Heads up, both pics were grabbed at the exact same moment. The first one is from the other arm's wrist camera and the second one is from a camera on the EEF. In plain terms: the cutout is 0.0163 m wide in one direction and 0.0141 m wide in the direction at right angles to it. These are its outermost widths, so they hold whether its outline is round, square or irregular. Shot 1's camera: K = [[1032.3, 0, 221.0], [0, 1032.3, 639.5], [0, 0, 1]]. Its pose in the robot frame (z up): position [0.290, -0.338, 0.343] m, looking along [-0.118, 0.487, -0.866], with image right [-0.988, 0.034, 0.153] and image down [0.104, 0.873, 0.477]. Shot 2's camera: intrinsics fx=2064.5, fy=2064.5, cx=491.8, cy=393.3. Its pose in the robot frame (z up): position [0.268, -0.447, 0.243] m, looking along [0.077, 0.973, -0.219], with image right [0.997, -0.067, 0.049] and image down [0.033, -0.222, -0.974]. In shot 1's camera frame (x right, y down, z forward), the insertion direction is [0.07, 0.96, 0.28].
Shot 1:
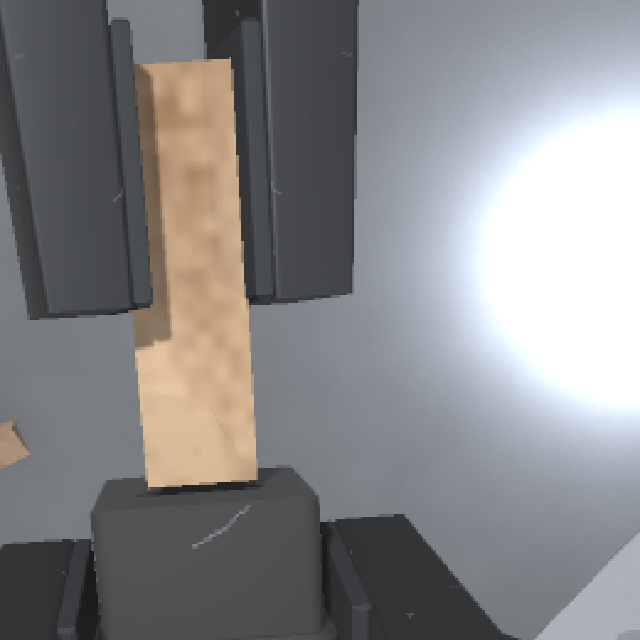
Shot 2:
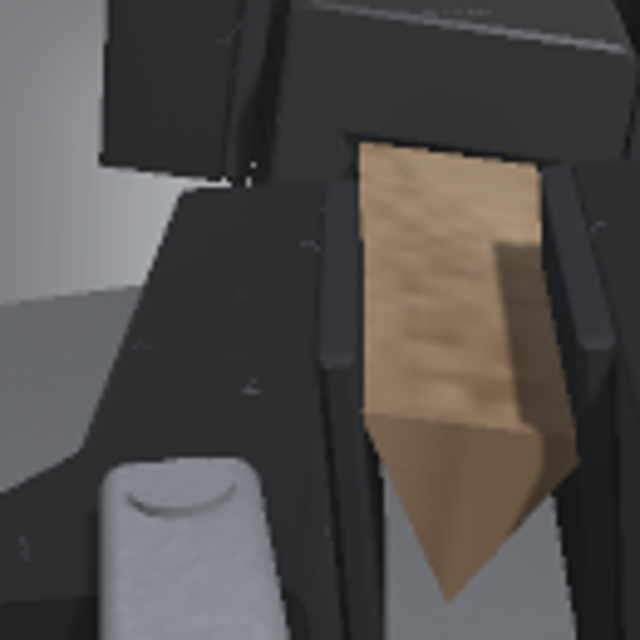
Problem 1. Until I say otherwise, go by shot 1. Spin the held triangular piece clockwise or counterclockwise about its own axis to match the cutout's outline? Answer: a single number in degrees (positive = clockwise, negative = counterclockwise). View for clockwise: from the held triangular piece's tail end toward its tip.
0.0
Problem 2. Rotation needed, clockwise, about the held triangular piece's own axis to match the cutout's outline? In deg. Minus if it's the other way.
0.0
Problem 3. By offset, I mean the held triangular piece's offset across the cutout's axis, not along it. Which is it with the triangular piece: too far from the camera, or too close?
Too close to the camera, 0.8 mm.
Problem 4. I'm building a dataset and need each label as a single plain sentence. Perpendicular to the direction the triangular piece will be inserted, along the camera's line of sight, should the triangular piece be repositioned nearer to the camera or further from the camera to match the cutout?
It should be repositioned further from the camera.
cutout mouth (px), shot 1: (201, 486)
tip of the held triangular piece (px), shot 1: (202, 479)
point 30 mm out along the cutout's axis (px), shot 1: (183, 228)
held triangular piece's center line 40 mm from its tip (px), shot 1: (175, 123)
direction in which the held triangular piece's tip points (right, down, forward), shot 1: [0.07, 0.96, 0.28]
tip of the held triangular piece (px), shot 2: (440, 202)
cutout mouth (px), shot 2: (439, 208)
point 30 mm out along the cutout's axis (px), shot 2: (455, 377)
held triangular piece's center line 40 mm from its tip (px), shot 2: (464, 444)
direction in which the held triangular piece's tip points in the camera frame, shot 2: [-0.06, -0.43, 0.90]
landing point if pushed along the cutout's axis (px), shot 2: (440, 197)
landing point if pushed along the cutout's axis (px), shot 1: (202, 487)
